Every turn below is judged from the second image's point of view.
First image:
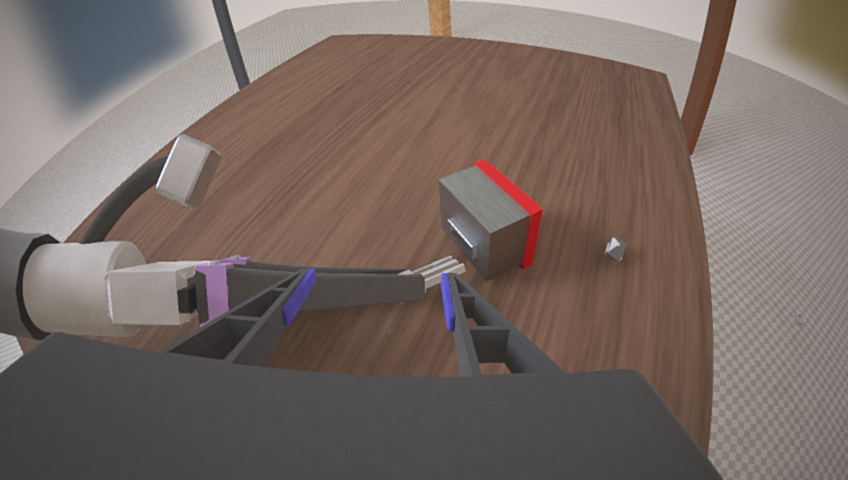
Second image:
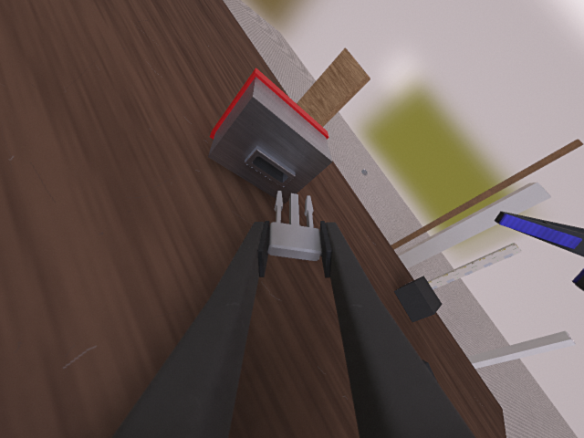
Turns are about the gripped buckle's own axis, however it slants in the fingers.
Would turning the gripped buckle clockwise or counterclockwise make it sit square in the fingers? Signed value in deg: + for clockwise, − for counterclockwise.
-13
